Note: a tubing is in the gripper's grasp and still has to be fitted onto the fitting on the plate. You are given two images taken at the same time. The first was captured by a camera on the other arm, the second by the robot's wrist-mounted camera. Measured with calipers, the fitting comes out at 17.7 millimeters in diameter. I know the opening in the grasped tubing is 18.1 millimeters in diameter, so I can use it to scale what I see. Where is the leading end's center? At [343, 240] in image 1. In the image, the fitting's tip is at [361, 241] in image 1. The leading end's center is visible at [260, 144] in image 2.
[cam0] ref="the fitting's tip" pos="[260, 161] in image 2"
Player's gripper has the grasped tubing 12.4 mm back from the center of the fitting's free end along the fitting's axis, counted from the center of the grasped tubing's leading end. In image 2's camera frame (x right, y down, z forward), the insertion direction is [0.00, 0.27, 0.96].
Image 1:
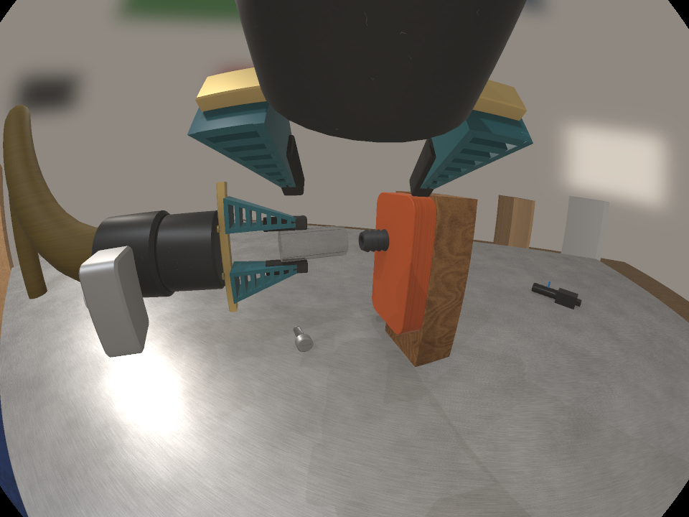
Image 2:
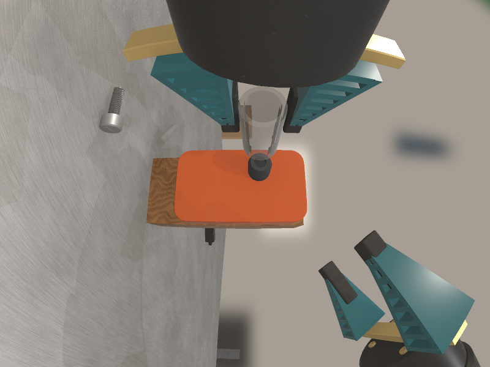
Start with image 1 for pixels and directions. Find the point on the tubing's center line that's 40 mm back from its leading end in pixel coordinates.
[292, 245]
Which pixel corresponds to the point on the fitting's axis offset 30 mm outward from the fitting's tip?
[323, 243]
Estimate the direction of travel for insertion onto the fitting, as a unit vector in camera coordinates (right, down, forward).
[0.96, -0.06, 0.28]
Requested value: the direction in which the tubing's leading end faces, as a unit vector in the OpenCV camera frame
[0.94, -0.11, 0.33]
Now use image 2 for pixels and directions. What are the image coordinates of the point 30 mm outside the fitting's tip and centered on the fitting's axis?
[262, 143]
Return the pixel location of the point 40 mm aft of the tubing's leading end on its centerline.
[262, 115]
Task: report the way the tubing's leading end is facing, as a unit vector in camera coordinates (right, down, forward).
[0.02, 0.20, 0.98]
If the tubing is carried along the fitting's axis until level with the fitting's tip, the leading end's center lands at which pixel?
[259, 151]
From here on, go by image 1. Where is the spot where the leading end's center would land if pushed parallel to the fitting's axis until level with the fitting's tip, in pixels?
[358, 239]
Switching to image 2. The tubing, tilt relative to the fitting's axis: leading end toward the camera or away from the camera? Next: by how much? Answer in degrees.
Away, 4°
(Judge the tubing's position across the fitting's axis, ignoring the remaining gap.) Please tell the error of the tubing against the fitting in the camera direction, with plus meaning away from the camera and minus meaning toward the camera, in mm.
+7.8 mm
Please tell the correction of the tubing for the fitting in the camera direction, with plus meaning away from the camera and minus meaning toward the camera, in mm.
-7.8 mm
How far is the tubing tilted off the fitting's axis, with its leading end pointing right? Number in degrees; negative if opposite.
1
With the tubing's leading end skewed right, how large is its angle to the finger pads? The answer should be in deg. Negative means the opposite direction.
1
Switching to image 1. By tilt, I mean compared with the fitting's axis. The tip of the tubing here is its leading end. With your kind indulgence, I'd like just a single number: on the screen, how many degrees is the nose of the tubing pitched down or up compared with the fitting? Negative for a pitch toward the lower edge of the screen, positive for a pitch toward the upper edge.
+2°
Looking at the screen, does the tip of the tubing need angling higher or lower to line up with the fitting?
Lower
